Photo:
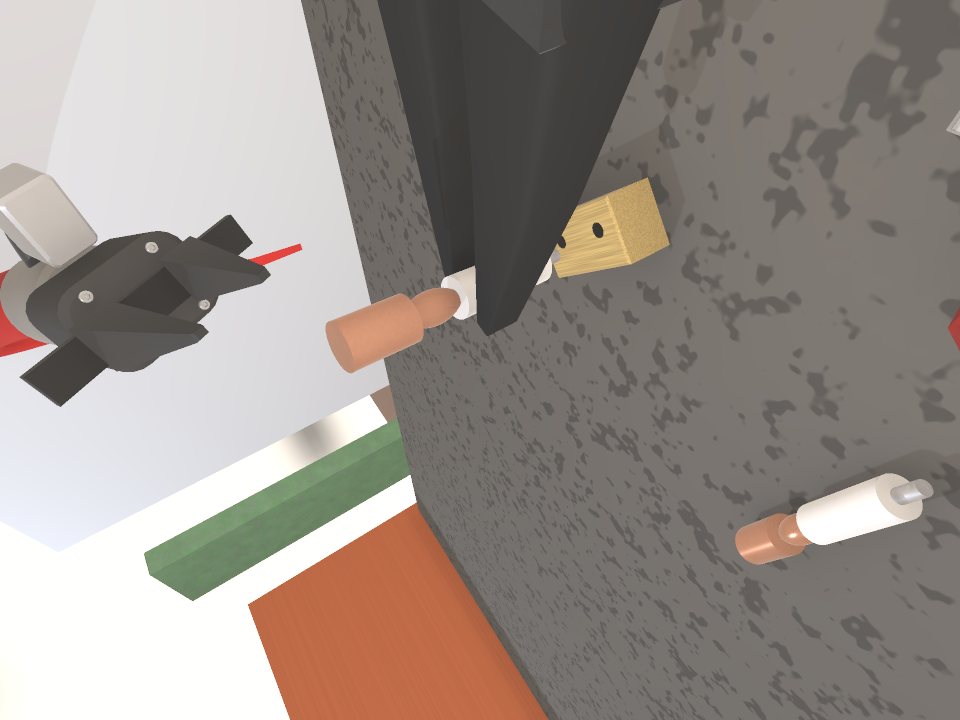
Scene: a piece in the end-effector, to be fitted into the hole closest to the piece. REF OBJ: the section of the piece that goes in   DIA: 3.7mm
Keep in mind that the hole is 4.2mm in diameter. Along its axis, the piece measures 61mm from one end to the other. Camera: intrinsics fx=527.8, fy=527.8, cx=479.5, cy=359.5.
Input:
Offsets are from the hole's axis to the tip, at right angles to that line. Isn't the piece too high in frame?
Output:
No
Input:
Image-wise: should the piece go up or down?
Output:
Up
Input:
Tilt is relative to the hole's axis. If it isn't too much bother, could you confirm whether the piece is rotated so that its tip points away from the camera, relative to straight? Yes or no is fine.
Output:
Yes
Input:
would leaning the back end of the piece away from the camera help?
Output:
yes
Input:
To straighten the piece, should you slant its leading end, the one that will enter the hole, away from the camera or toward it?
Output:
toward
